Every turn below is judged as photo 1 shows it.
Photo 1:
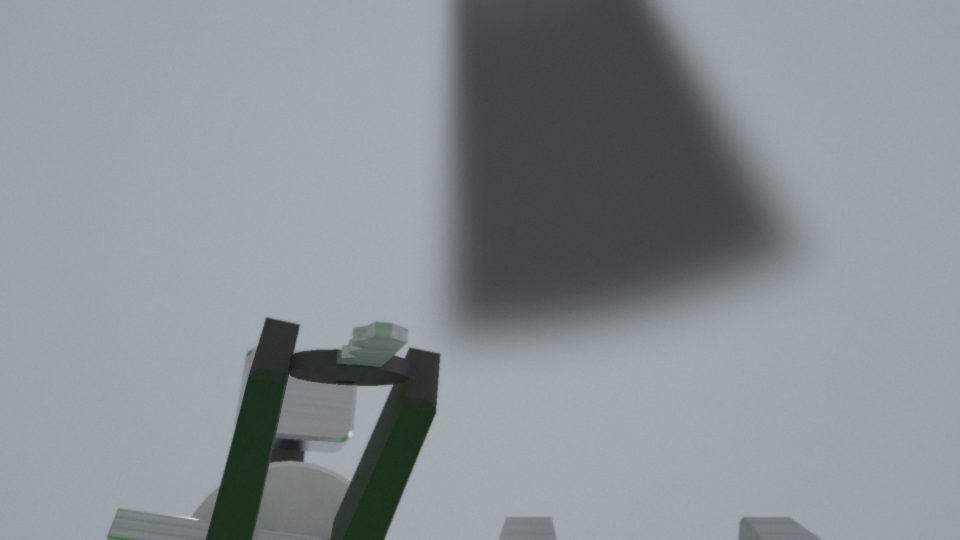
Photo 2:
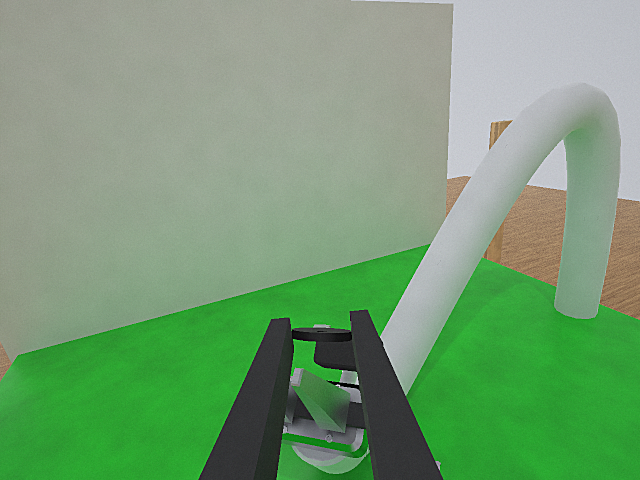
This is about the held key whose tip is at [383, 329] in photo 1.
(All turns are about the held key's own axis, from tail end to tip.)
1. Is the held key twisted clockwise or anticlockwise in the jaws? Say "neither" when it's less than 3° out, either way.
Anticlockwise
